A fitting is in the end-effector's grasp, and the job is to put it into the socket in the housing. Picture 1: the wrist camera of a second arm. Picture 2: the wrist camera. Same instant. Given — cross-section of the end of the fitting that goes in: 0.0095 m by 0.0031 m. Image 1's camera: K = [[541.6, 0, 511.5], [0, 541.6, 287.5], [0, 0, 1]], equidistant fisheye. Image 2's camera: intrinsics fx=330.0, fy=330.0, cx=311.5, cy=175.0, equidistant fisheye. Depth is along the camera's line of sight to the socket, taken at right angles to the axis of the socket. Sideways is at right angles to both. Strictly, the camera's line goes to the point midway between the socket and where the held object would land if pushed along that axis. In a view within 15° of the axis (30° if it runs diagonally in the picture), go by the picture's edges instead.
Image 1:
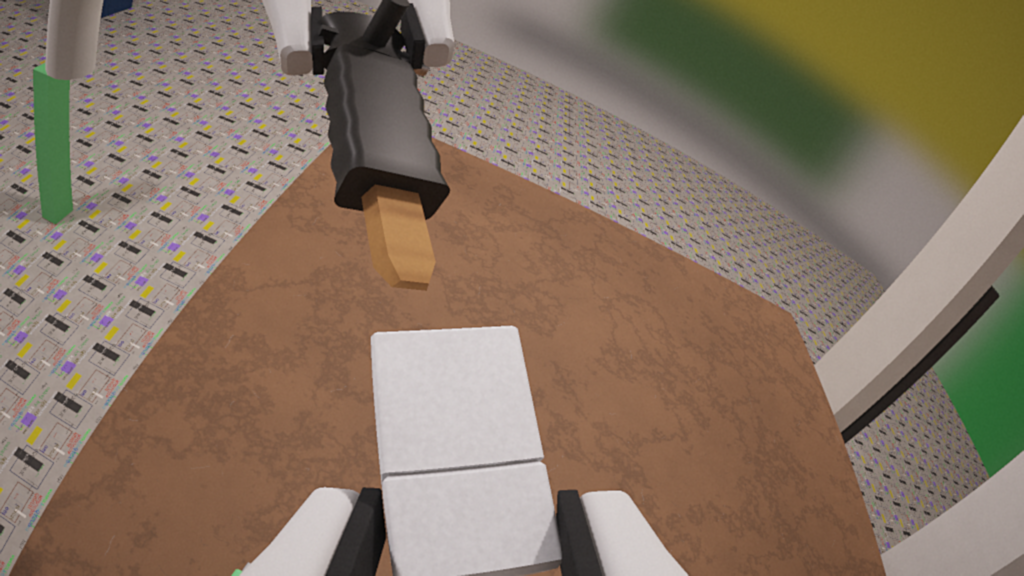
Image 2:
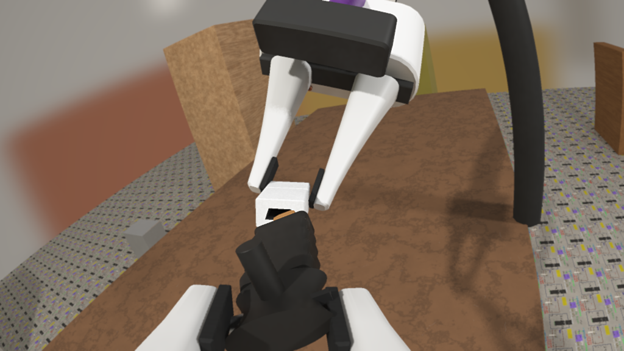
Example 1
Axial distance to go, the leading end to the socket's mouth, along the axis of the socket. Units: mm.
8.6 mm
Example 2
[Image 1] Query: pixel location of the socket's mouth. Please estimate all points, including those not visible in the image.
(441, 349)
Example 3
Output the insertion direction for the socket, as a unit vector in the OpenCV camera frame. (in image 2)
[0.06, -0.20, 0.98]
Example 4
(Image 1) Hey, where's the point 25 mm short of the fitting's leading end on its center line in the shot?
(385, 159)
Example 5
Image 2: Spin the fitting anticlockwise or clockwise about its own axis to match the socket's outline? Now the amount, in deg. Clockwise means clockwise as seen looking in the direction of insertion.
23° clockwise
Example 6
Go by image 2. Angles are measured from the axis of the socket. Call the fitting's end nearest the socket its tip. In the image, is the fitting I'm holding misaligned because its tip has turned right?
No
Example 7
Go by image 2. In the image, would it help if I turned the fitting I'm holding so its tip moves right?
Yes
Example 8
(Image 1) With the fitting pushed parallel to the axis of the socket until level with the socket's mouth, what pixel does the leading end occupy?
(417, 340)
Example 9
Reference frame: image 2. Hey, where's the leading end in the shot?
(285, 214)
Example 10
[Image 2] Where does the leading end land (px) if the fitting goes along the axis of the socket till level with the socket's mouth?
(288, 207)
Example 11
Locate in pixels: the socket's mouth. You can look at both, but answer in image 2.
(279, 214)
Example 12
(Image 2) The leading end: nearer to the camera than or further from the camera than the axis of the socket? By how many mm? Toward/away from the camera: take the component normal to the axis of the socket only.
4.1 mm nearer
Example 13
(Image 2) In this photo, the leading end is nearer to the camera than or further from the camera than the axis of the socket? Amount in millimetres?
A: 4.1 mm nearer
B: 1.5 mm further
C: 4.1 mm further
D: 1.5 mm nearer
A
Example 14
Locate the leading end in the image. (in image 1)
(412, 285)
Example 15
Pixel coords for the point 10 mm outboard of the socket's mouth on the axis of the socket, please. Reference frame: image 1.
(433, 287)
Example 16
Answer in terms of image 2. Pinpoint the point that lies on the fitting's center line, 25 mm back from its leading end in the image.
(283, 242)
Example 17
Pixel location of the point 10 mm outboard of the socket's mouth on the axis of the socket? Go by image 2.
(275, 223)
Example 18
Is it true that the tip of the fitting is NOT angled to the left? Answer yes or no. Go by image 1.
yes
